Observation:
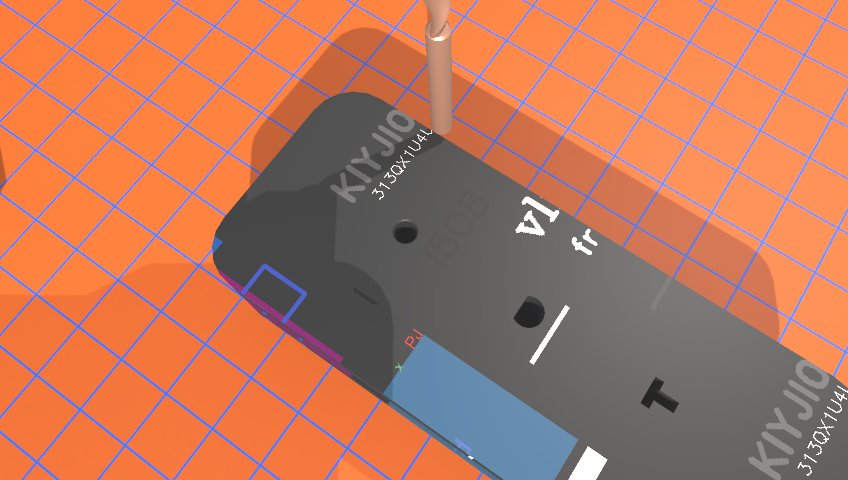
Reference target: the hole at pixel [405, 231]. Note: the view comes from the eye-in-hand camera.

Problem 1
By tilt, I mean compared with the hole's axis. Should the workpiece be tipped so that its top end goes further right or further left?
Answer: right
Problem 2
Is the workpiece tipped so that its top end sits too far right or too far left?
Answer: left
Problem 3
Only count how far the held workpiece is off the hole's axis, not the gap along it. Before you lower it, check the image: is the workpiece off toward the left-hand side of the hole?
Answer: No
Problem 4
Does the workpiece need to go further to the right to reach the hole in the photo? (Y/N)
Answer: N
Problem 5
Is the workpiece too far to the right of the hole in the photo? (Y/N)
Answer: Y
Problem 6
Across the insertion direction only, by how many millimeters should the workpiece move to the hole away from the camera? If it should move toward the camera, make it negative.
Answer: -19.6 mm
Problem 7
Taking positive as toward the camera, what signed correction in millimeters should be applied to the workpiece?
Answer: +19.6 mm
